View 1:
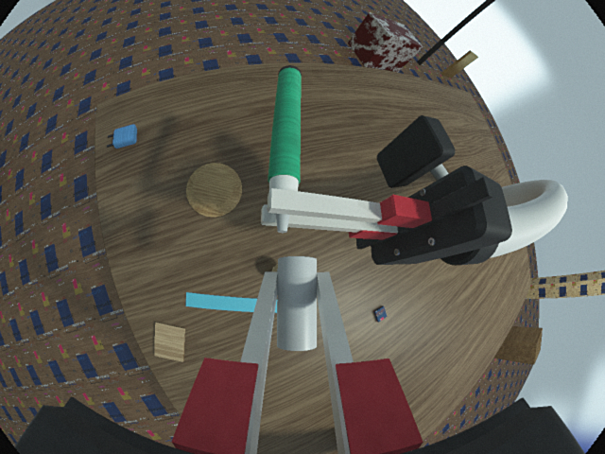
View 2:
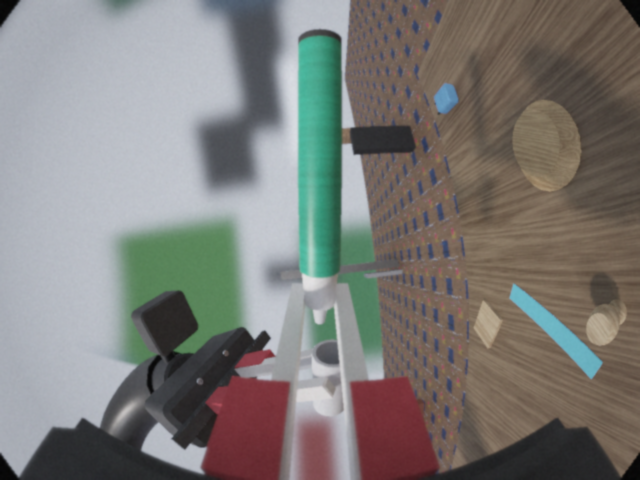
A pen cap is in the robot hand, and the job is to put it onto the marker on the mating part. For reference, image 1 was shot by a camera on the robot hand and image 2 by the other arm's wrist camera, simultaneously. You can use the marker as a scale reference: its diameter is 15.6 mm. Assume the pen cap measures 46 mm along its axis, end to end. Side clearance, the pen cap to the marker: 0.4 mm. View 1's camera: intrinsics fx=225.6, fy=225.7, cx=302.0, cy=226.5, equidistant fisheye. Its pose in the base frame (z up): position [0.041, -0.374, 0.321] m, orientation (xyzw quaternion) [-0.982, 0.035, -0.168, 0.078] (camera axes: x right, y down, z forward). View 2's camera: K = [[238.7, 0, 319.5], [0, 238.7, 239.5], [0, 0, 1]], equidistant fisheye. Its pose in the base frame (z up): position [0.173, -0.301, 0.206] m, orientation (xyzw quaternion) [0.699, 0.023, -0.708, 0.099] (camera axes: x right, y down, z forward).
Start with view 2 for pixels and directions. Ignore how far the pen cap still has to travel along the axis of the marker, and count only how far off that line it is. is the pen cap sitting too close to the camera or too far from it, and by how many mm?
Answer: too close to the camera, 9.5 mm

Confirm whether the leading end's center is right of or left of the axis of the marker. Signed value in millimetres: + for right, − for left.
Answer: 6.4

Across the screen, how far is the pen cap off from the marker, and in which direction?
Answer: 6.4 mm to the right
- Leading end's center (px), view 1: (297, 259)
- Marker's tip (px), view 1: (282, 231)
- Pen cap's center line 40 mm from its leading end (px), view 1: (296, 335)
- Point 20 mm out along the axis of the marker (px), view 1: (281, 271)
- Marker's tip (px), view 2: (320, 321)
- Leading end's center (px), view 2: (332, 352)
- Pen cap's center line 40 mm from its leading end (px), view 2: (330, 397)
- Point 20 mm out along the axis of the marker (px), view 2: (320, 349)
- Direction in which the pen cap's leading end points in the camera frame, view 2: [0.00, -0.95, -0.31]
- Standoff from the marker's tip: 12.5 mm
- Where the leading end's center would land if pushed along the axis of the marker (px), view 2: (333, 333)
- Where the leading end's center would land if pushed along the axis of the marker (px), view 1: (297, 236)

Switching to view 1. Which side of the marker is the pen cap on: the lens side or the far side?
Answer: the far side

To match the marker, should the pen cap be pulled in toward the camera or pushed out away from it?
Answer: Pulled in
